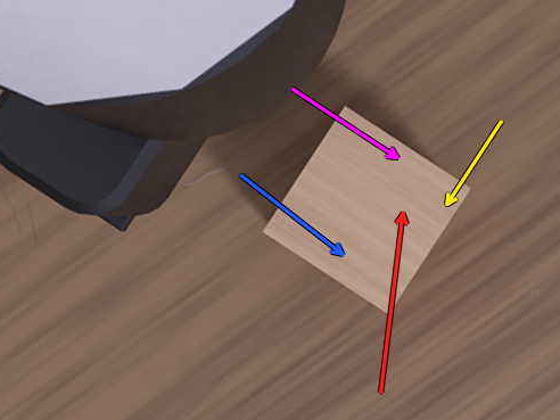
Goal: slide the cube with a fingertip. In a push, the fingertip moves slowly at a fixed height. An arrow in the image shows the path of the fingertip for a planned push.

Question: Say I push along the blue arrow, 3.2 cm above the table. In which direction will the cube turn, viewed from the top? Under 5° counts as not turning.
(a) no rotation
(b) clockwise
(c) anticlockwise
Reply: c
